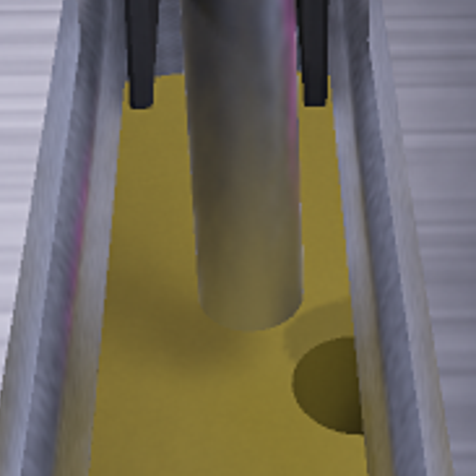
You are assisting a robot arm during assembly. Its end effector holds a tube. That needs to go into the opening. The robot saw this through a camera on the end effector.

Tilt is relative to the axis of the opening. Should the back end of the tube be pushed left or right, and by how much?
Right, 2°

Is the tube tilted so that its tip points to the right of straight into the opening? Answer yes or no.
yes

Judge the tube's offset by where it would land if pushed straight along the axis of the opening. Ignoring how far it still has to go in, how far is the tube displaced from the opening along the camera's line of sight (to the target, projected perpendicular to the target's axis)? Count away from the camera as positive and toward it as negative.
+1.9 mm

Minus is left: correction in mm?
9.6 mm

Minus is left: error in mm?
-9.6 mm

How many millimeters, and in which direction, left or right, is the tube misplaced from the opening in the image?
9.6 mm, left
